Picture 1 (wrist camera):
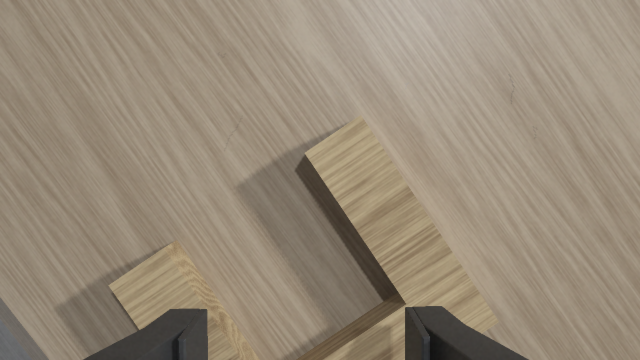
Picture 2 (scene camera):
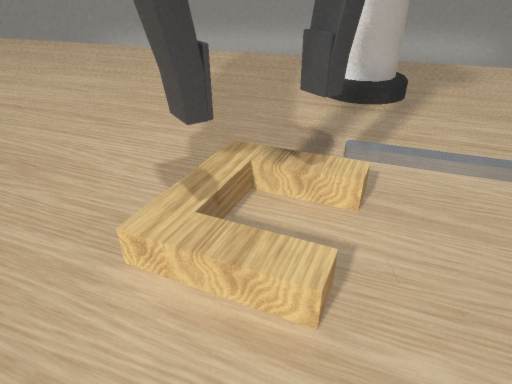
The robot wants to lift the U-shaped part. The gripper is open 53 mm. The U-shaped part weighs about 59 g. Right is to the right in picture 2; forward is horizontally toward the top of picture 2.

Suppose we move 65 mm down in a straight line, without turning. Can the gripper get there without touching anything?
No.
